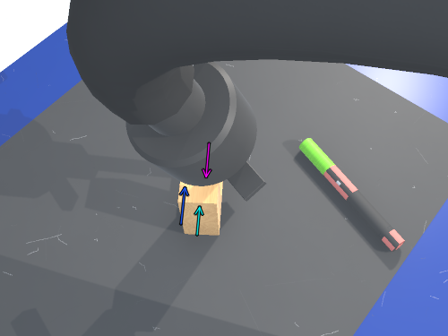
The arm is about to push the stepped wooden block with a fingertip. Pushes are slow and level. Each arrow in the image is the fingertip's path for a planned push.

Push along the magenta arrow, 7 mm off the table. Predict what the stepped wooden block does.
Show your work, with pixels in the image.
The push goes from [209, 143] to [206, 177].
In the image, it goes mostly down.
The center of mass is at [202, 198]. Projected to the push's height, it's at [203, 208].
The push's line passes through the center of mass.
Pushing down, through the center of mass, slides it with almost no turn.
Answer: It slides along with almost no turn.
